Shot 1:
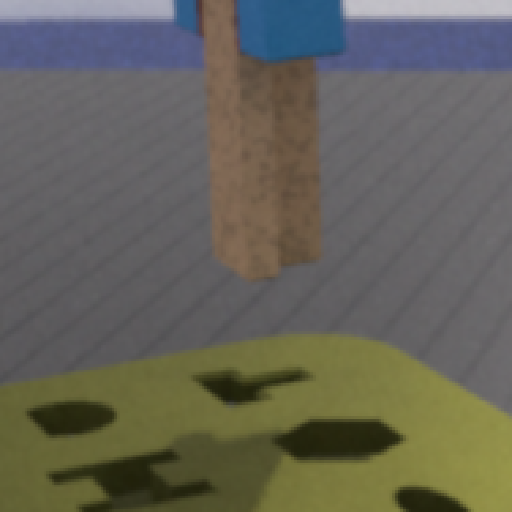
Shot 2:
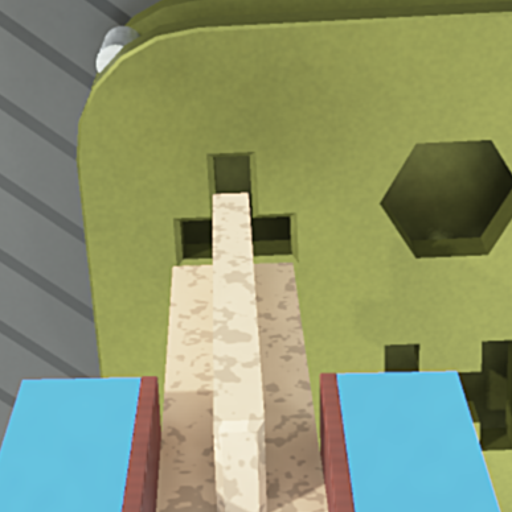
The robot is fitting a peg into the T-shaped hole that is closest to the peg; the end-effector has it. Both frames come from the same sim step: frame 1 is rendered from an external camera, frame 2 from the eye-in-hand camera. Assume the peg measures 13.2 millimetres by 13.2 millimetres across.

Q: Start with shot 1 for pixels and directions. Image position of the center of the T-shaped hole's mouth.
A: (258, 381)
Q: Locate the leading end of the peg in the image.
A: (273, 264)
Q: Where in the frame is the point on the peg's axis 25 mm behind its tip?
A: (267, 90)
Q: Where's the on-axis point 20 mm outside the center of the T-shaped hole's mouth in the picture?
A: (250, 245)
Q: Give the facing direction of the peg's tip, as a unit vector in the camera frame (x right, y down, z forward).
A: [0.04, 0.96, 0.27]
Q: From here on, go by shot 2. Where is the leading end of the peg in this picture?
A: (232, 246)
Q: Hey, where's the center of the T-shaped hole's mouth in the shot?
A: (234, 210)
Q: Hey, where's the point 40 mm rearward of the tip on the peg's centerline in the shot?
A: (240, 471)
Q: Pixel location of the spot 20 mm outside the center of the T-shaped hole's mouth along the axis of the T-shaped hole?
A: (233, 287)
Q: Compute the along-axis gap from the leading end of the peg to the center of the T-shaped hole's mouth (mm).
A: 16.7 mm
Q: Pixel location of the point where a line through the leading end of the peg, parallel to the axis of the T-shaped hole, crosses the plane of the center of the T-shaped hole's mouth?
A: (233, 185)
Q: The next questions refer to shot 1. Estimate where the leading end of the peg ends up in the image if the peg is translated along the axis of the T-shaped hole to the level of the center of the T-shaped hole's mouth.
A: (280, 377)
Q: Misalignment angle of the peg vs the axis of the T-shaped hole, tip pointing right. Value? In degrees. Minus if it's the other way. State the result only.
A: -1
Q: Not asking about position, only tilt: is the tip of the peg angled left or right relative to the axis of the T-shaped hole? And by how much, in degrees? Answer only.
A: Left, 1°
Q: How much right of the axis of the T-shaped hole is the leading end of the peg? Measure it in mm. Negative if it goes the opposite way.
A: 3.1
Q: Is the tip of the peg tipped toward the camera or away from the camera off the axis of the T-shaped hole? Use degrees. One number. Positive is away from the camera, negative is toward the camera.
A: 1
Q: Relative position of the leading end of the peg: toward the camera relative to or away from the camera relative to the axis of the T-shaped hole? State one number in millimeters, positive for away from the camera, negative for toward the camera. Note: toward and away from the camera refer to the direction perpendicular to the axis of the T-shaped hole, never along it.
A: 1.2
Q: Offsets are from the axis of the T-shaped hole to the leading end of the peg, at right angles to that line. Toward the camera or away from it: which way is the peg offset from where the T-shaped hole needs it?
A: Away
